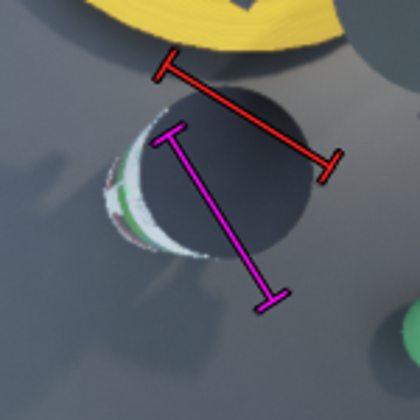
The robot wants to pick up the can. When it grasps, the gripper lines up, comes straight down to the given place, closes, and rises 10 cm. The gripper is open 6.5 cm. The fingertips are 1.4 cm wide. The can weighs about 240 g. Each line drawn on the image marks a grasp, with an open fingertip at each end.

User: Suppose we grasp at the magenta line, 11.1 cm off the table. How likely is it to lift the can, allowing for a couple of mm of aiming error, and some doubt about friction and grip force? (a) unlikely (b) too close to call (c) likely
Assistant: a
